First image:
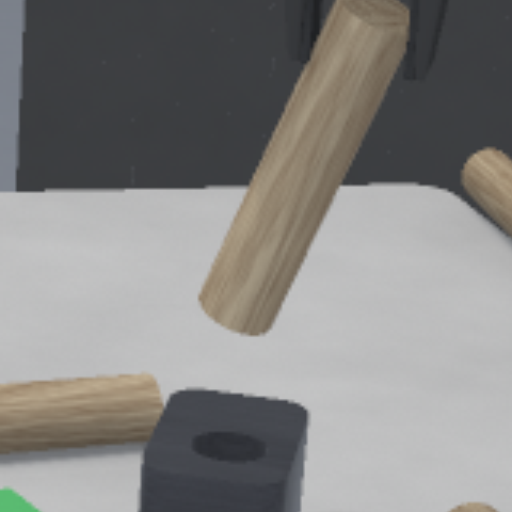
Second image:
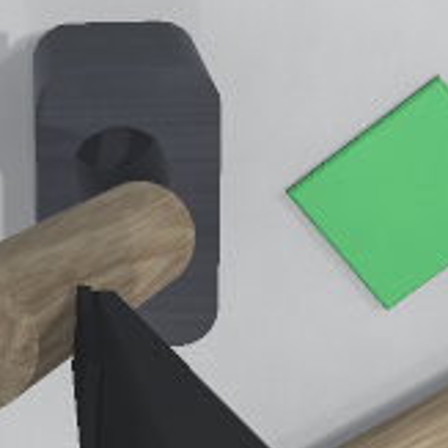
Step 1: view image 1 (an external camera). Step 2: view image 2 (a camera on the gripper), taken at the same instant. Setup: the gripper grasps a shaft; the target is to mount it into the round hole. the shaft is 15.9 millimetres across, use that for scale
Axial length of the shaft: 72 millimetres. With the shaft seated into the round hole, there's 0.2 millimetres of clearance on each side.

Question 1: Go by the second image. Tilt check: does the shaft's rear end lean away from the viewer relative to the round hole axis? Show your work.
Tip at (141, 234)
50 mm back along its center line: (33, 299)
If it were straight, that would be at (176, 381)
The difference has a component of 96.3 px toward the viewer
At about 7.92 px/mm, that's 96.3 / 7.92 = 12.2 mm
Its rear end leans asin(12.2 / 50) = 14° that way, so its tip points away from the viewer
=> No
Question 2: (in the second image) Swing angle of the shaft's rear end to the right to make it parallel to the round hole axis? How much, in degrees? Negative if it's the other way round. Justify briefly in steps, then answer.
Tip at (141, 234)
50 mm back along its center line: (33, 299)
If it were straight, that would be at (176, 381)
The difference has a component of 120.8 px to the left
At about 8.56 px/mm, that's 120.8 / 8.56 = 14.1 mm
Its rear end leans asin(14.1 / 50) = 16° that way, so its tip points to the right
=> 16
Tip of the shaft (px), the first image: (235, 310)
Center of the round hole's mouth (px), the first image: (229, 446)
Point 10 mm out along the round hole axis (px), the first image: (233, 401)
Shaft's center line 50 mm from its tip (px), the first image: (332, 106)
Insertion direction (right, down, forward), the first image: [-0.11, 0.88, 0.46]
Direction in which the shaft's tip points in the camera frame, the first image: [-0.42, 0.69, 0.58]
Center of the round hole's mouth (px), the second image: (120, 173)
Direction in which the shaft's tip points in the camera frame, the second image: [0.40, -0.08, 0.91]
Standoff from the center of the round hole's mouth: 29.4 mm
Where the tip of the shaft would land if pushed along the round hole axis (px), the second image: (126, 173)
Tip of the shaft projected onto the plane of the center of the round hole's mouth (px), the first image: (224, 446)
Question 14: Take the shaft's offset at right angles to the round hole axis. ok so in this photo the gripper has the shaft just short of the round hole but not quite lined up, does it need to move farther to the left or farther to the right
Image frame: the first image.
farther to the right
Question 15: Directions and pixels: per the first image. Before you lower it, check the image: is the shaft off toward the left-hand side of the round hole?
Yes
